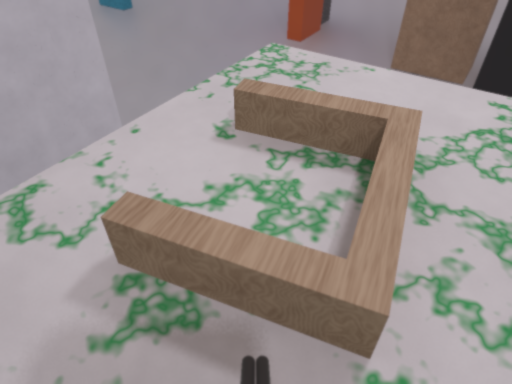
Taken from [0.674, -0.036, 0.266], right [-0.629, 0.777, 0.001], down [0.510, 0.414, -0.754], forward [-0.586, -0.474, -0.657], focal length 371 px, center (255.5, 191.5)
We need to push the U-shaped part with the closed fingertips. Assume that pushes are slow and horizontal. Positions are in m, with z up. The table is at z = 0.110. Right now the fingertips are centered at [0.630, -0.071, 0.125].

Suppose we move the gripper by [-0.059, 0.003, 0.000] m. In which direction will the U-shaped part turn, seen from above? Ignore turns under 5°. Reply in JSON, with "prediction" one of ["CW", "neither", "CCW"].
{"prediction": "CCW"}
